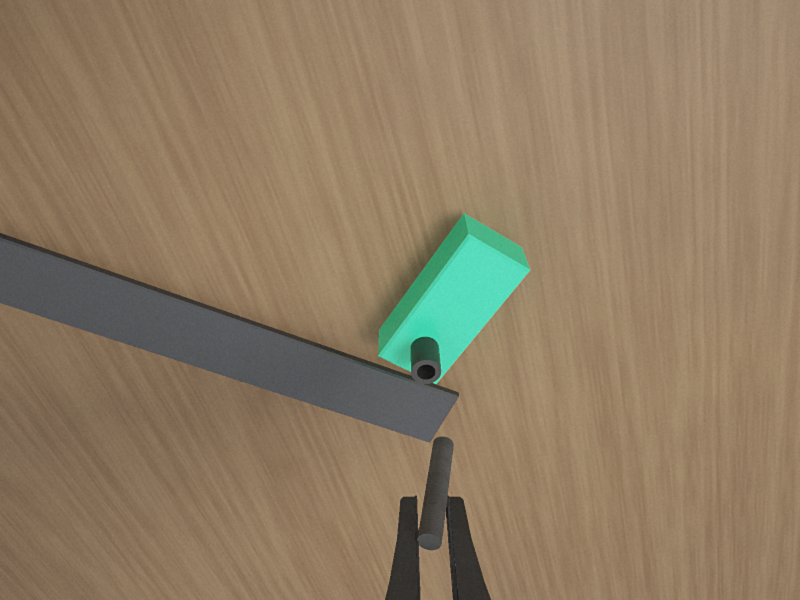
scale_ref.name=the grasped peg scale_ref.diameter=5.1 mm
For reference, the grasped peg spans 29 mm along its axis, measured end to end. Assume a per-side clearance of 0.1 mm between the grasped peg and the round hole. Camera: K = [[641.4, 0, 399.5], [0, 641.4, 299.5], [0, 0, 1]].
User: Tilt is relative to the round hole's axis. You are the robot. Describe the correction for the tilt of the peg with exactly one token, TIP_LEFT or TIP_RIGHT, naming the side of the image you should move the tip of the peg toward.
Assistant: TIP_LEFT
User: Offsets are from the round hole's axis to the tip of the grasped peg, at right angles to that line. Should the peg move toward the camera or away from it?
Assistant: away
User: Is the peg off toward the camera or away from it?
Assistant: toward
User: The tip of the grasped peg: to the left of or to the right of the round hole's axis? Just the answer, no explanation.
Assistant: Right
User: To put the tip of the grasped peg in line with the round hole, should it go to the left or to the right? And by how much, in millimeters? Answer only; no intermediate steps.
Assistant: Left, 3 mm
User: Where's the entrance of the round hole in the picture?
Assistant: (426, 372)
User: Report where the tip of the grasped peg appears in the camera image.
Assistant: (443, 444)
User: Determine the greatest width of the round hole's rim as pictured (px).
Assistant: 19 px
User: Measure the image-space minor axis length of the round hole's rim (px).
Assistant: 15 px
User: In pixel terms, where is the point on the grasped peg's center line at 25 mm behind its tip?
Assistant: (431, 527)
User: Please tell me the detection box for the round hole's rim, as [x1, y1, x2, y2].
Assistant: [416, 364, 435, 379]
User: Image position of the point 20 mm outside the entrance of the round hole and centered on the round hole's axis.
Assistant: (429, 419)
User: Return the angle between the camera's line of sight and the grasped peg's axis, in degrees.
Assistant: 44 deg
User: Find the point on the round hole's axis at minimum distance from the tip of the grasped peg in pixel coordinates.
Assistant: (431, 448)
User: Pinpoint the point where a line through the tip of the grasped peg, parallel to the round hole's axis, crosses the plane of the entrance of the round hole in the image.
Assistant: (436, 368)
